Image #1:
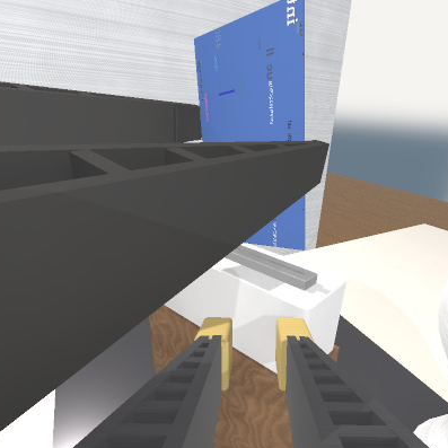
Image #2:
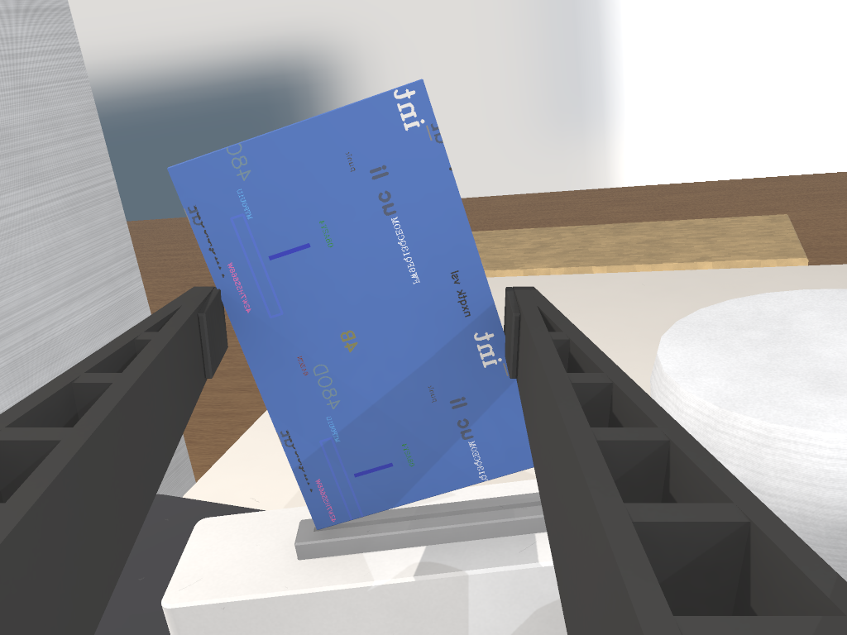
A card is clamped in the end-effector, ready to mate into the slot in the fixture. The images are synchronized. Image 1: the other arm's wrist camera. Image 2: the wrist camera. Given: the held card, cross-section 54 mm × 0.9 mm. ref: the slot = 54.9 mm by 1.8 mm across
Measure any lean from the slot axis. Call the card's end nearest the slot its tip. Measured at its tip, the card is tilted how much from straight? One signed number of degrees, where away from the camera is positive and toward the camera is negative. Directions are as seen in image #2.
-5°
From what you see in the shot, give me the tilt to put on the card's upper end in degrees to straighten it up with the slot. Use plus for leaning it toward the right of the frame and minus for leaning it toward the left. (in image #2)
11°
